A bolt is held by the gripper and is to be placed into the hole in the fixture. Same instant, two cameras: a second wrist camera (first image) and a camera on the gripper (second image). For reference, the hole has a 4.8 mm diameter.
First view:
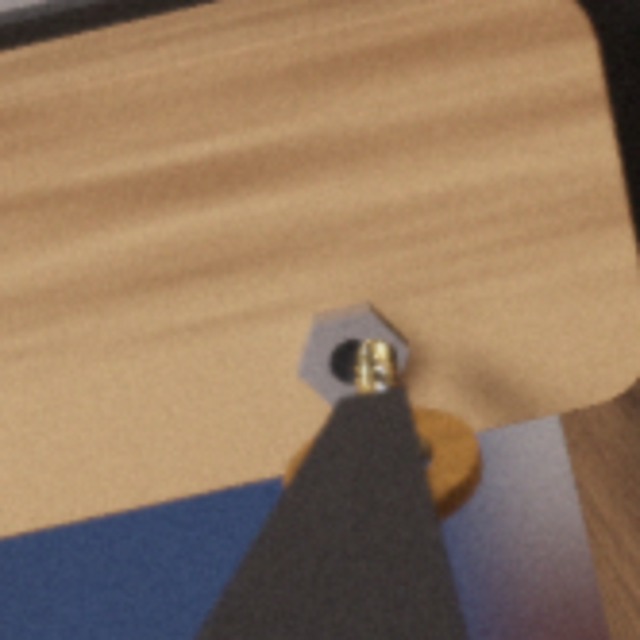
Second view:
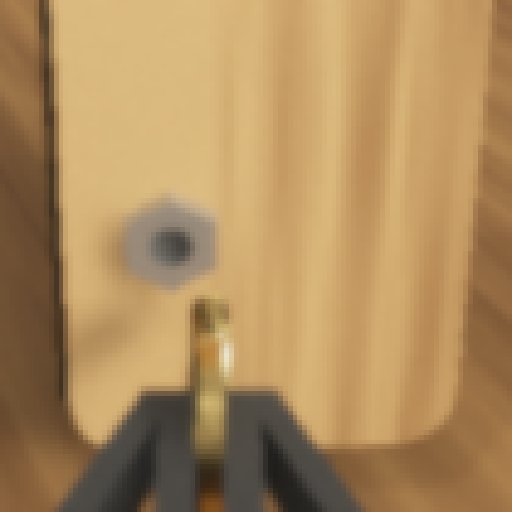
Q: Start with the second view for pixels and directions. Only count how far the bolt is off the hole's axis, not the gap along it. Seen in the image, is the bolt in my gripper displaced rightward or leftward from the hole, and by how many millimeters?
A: Rightward, 4 mm
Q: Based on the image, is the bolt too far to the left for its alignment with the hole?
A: No
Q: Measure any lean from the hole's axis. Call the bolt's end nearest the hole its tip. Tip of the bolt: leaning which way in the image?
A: Right
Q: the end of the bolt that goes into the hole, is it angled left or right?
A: right
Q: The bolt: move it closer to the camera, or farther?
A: Closer
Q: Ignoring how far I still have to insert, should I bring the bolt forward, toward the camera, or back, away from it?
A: I should bring it forward.
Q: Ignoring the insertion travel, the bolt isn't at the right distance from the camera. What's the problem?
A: It's too far from the camera.
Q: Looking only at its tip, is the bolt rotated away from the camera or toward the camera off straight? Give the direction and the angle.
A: Away from the camera, 2°
